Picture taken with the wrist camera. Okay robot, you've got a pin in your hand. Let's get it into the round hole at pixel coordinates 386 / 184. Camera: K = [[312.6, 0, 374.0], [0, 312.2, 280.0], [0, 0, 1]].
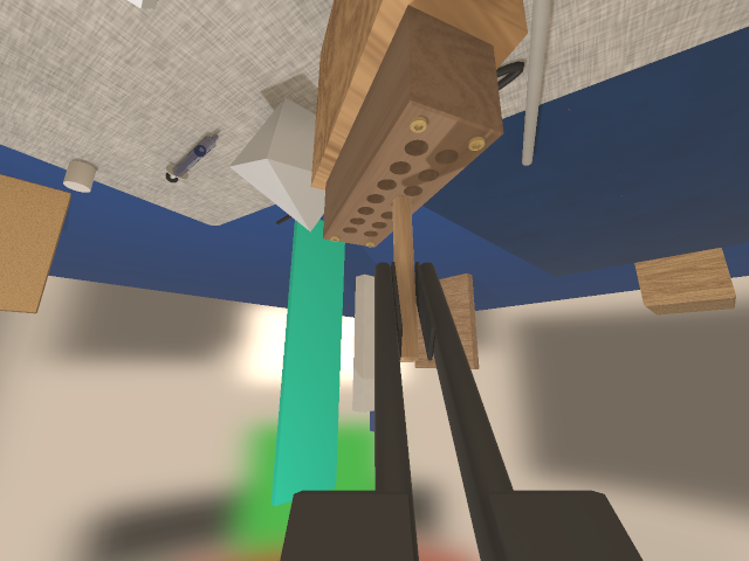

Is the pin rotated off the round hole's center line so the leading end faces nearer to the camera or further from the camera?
further
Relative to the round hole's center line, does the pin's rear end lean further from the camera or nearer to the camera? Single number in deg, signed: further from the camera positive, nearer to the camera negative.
-6
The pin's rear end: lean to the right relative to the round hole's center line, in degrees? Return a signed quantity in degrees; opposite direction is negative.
1
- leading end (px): (401, 199)
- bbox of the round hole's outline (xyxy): [377, 179, 396, 190]
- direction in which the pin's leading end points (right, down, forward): [0.00, -0.93, 0.36]
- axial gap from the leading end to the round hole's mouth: 6.1 mm
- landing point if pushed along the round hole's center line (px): (401, 185)
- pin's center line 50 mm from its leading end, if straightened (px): (403, 335)
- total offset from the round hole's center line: 5.4 mm
